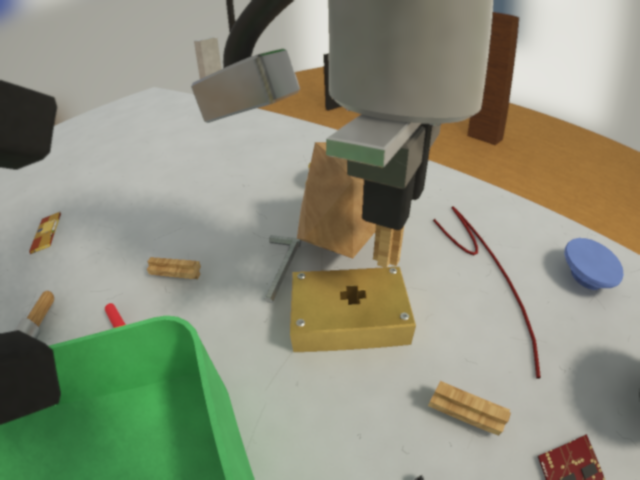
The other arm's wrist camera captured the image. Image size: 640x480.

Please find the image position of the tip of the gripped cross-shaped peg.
[386, 260]
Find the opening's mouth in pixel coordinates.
[353, 294]
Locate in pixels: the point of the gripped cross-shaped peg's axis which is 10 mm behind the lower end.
[388, 243]
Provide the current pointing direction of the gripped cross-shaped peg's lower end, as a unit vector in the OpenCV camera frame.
[0.00, 0.86, 0.51]
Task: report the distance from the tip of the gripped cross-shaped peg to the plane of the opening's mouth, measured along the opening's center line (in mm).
24
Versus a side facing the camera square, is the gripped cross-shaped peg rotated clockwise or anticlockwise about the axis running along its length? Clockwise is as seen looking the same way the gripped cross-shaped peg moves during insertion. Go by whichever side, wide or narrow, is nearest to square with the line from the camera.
Clockwise
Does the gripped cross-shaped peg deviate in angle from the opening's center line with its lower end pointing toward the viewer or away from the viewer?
Toward
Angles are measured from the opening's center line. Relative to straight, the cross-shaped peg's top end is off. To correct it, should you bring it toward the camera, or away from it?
toward
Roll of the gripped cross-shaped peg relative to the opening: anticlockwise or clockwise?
Clockwise
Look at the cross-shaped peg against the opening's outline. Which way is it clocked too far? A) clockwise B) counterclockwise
A
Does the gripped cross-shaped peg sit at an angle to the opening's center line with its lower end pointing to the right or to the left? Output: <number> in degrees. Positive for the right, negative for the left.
-2
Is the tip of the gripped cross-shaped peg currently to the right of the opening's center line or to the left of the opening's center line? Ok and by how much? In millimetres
16 mm right
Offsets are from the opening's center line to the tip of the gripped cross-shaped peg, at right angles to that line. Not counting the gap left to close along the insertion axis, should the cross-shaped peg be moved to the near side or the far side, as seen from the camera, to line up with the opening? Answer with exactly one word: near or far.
near
